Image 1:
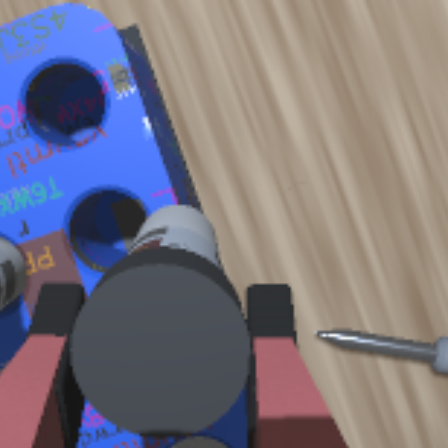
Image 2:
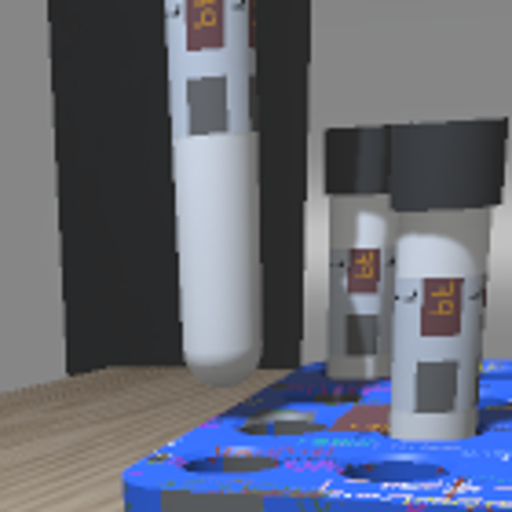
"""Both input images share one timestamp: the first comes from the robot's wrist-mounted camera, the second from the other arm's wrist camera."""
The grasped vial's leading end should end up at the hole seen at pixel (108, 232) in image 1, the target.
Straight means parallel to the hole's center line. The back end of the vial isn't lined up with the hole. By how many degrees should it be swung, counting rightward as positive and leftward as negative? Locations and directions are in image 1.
-2°

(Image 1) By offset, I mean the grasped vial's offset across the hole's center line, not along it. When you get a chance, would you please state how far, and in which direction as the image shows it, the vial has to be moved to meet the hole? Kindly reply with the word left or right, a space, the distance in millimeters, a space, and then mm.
left 15.7 mm

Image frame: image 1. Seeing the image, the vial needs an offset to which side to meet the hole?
The left
